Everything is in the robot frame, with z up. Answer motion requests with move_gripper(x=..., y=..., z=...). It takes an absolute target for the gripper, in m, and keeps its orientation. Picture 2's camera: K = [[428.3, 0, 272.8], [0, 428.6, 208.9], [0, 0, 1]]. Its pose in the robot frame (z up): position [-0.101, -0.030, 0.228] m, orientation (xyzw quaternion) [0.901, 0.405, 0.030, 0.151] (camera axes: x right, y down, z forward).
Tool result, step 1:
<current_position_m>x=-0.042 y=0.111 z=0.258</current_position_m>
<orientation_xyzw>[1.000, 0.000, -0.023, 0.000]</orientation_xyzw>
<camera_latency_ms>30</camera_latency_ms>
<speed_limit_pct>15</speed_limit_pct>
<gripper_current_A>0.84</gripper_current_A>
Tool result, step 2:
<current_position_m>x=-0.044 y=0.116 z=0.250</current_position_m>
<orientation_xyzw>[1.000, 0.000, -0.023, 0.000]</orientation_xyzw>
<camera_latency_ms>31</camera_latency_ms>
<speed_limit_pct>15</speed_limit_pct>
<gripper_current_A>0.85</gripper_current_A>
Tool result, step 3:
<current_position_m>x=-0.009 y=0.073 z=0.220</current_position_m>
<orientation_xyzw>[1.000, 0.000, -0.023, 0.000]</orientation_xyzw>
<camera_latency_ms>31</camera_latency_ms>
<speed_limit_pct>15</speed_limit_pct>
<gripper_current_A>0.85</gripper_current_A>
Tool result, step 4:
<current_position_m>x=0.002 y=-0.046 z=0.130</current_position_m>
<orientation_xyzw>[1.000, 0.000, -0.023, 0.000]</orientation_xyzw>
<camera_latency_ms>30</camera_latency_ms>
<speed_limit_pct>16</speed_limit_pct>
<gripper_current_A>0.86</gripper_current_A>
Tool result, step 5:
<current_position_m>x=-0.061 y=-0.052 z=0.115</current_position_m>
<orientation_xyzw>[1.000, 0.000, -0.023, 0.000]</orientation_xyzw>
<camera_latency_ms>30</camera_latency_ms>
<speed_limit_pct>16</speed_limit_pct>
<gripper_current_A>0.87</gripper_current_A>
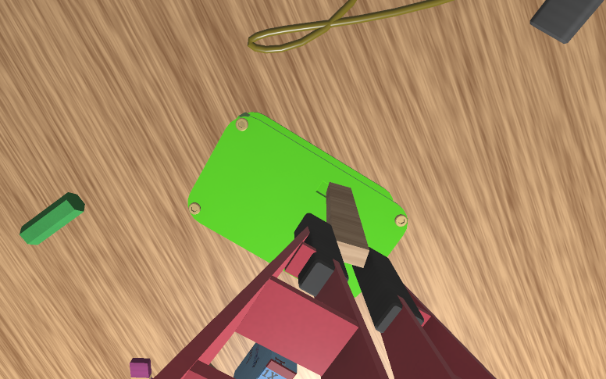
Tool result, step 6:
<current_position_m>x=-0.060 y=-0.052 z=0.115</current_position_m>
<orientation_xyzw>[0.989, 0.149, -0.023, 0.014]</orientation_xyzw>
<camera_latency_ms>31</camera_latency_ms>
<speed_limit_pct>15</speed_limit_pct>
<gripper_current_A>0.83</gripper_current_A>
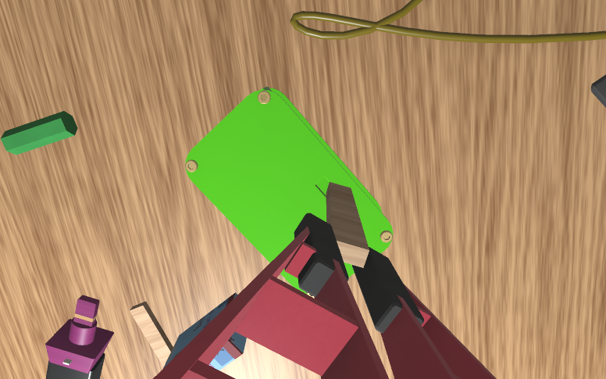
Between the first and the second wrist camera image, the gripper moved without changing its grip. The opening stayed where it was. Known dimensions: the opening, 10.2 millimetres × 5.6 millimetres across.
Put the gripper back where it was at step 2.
move_gripper(x=-0.044, y=0.116, z=0.250)
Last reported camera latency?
31 ms
